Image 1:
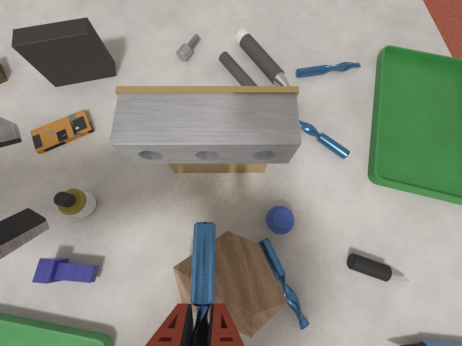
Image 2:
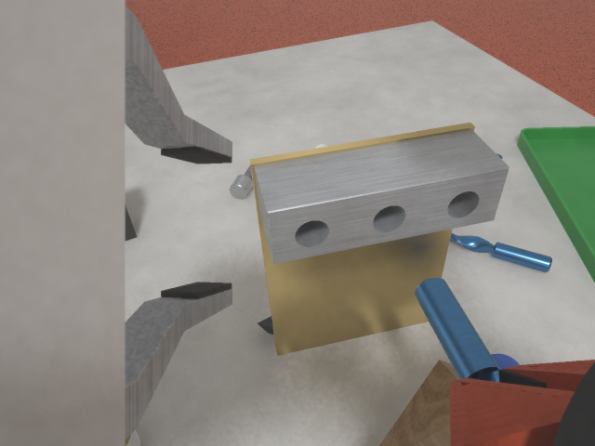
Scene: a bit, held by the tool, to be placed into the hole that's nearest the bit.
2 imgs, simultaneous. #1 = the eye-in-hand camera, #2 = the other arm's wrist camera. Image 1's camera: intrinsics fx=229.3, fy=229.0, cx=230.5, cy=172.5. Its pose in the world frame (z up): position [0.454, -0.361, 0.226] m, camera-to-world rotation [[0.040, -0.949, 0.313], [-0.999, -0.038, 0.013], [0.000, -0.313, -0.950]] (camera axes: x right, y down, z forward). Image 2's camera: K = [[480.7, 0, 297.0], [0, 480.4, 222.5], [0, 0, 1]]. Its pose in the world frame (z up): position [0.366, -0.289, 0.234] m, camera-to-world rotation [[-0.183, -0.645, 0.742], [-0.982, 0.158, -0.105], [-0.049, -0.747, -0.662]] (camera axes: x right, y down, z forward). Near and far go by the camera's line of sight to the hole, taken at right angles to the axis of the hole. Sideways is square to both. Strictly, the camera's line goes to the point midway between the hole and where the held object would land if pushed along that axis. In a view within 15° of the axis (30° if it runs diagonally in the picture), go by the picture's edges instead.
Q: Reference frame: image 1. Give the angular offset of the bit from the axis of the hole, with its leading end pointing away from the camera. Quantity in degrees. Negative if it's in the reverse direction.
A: 0
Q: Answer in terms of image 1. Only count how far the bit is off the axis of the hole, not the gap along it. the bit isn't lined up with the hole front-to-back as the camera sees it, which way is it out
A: forward, toward the camera
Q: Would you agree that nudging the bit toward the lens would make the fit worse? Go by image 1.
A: Yes
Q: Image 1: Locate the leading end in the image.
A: [205, 222]
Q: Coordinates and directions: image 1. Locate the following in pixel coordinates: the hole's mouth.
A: [207, 155]
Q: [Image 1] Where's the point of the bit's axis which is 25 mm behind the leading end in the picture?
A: [203, 275]
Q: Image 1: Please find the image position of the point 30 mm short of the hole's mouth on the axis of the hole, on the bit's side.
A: [206, 208]
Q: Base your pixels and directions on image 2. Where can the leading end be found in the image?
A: [429, 286]
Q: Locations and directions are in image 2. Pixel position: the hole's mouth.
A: [389, 219]
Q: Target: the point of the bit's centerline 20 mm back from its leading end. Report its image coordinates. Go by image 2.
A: [456, 333]
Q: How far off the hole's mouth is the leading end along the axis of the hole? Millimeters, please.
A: 37.7 mm
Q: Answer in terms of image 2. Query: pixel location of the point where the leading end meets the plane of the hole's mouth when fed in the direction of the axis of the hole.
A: [389, 217]
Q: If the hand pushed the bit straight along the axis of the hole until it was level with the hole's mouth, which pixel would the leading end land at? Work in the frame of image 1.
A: [207, 155]
